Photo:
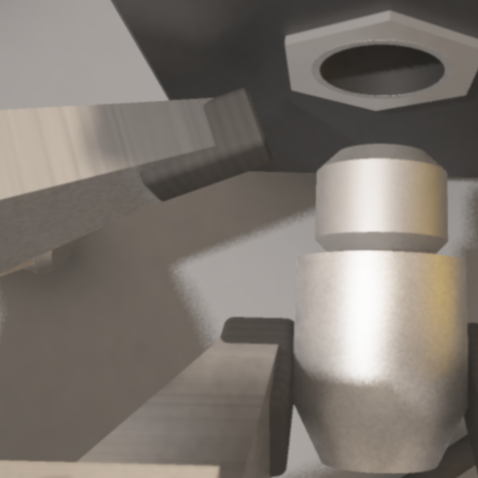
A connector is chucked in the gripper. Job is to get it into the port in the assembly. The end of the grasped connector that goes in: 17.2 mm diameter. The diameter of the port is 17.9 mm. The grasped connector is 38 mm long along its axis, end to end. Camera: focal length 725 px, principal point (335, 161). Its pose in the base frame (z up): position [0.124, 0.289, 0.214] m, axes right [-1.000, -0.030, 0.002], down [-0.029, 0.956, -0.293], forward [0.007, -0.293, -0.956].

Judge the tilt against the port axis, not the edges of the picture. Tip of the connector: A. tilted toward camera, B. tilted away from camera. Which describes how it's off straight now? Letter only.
A
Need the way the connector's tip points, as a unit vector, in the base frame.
[0.01, -1.00, 0.06]
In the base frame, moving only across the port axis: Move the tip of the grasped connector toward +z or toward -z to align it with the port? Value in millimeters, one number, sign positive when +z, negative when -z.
-3
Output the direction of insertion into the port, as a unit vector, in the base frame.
[0.00, -1.00, 0.00]
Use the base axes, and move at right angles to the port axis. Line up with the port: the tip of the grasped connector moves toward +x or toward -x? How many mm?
0 mm
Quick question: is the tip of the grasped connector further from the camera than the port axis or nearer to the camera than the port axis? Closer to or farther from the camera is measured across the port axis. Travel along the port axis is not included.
nearer
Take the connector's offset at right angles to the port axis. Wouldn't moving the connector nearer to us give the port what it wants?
No
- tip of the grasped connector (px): (381, 155)
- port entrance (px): (381, 71)
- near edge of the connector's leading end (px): (382, 143)
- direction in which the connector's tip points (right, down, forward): [0.02, -0.97, 0.24]
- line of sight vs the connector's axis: 75.7°
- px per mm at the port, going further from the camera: 2.9
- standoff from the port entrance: 14 mm
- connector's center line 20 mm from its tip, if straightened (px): (380, 307)
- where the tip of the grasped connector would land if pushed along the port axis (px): (382, 62)
